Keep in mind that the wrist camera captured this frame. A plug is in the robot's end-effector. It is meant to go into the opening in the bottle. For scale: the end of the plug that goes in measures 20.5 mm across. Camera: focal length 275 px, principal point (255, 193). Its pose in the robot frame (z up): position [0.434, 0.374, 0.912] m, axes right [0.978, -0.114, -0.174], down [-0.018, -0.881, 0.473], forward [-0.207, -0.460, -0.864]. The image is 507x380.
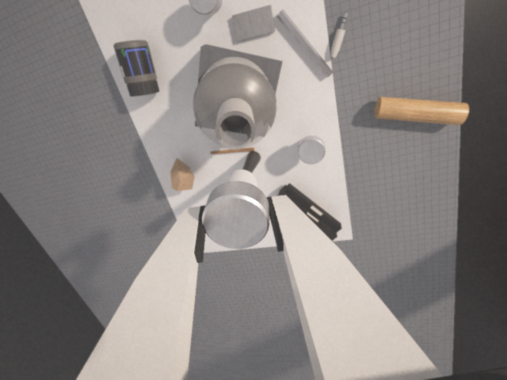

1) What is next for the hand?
Swing the plug's rear end 5° to the right, pivoting on its tip. Shift the plug 3 mm to the left and 12 mm toward the viewer. Then slide it straight in.

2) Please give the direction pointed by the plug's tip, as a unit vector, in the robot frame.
[-0.14, 0.05, -0.99]

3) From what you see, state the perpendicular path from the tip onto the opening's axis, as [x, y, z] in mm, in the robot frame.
[-1.1, 12.2, 1.2]

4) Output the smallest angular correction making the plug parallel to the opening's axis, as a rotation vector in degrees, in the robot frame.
[1, 5, 0]
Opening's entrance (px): (235, 131)
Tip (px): (241, 182)
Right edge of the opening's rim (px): (251, 130)
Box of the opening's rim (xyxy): [219, 115, 251, 146]
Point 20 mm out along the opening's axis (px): (235, 141)
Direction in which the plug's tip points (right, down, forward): [0.02, -0.51, 0.86]
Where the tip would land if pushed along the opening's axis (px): (240, 147)
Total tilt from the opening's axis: 5°
